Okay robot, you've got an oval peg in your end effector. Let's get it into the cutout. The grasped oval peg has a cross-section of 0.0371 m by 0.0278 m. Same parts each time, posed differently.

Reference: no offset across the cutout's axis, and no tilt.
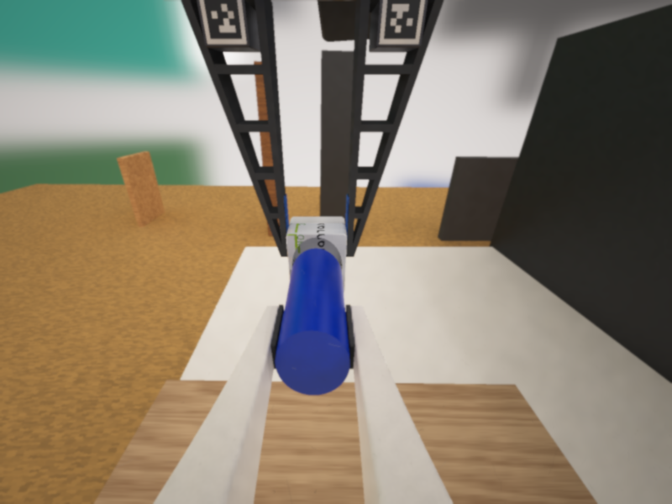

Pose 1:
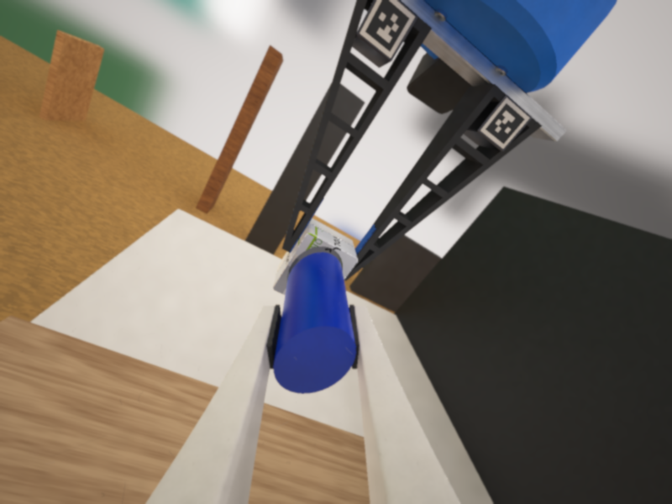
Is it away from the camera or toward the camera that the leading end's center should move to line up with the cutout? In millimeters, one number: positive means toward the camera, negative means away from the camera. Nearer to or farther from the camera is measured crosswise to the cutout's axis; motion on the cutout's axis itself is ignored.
0

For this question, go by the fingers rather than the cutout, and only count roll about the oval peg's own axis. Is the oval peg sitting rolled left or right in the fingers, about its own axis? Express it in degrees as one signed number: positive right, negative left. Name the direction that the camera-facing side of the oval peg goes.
31
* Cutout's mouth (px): (314, 274)
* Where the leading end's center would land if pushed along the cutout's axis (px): (314, 274)
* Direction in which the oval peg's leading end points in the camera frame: [-0.03, -0.45, 0.89]

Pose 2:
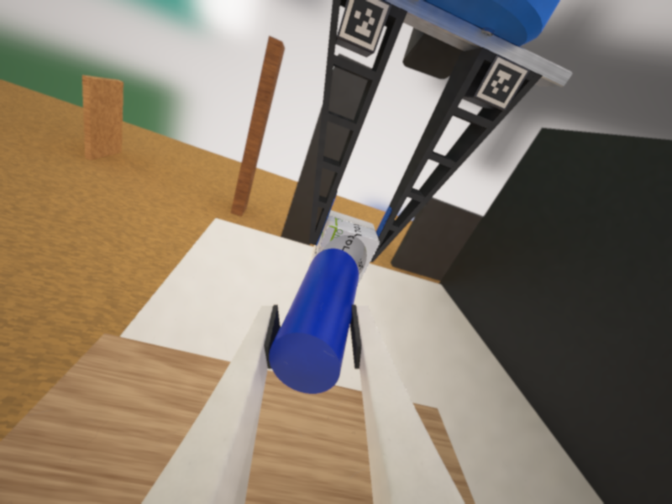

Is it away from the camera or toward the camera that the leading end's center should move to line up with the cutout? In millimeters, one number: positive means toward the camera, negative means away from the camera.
-5

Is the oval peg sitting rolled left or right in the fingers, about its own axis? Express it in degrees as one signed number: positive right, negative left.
9
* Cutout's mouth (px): (341, 262)
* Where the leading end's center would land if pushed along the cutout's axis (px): (332, 255)
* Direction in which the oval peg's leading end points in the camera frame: [0.22, -0.53, 0.82]

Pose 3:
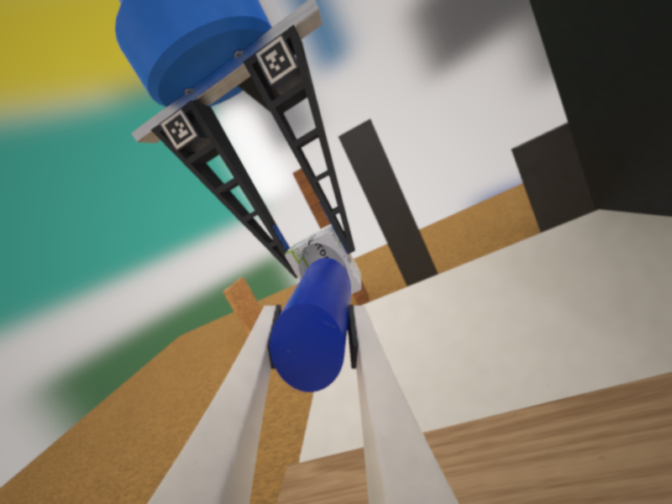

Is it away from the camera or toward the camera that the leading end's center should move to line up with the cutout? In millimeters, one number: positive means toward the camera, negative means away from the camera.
1

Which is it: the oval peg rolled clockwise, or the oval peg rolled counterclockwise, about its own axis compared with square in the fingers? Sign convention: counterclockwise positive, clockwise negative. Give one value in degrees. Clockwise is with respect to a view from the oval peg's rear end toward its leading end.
-2
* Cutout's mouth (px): (323, 271)
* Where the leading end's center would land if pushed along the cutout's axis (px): (329, 276)
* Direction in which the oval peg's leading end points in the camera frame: [0.13, -0.27, 0.95]

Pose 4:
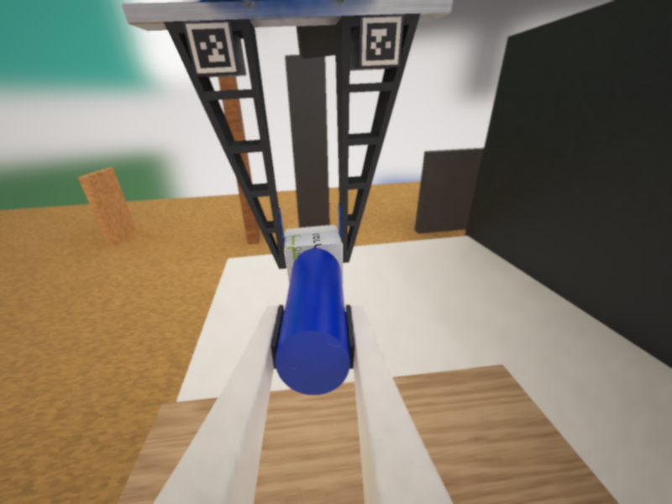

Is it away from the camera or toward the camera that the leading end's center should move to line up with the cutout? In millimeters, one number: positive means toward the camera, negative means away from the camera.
-7

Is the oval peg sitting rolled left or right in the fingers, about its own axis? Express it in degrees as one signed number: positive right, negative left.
0
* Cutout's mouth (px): (315, 275)
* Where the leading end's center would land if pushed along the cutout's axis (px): (314, 265)
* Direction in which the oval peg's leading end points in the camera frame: [0.00, -0.51, 0.86]

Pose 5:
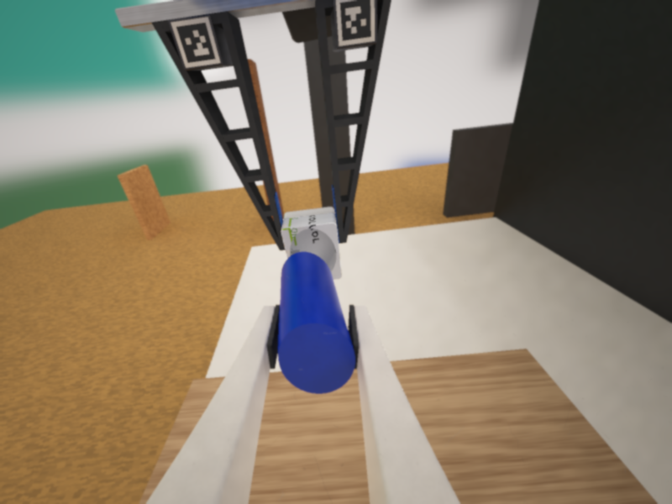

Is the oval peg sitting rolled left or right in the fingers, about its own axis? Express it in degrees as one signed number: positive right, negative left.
-16
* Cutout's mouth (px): (313, 255)
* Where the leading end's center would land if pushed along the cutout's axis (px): (308, 255)
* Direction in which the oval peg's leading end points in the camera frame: [-0.12, -0.44, 0.89]

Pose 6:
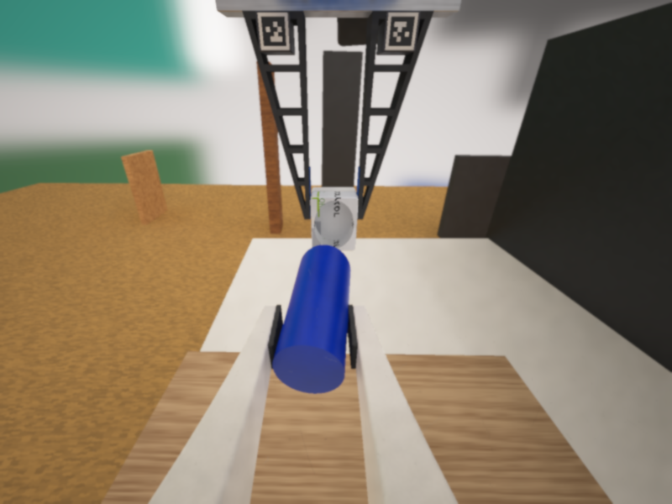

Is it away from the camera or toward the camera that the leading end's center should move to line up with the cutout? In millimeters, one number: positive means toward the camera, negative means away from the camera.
-2

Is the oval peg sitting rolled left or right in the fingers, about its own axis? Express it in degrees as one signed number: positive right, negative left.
3
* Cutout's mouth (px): (333, 225)
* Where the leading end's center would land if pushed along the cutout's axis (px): (324, 224)
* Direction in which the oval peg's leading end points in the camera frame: [0.11, -0.63, 0.76]

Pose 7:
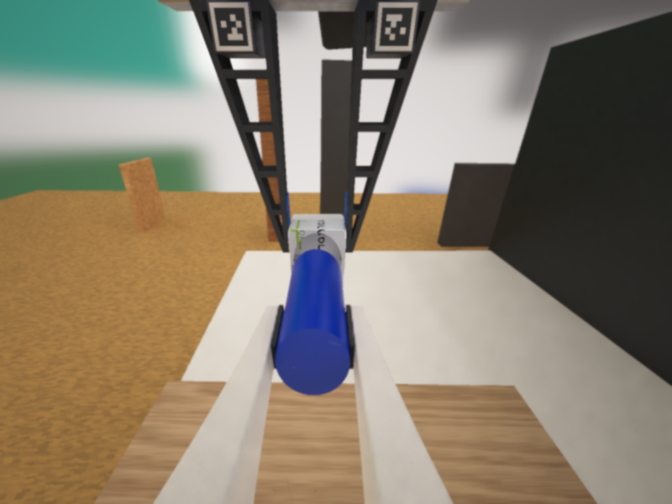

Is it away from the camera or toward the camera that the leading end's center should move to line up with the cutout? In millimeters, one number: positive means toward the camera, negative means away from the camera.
0

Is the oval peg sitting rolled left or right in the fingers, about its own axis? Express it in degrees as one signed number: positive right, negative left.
0
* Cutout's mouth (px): (317, 261)
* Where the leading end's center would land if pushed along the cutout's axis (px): (317, 261)
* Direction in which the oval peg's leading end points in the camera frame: [0.00, -0.49, 0.87]
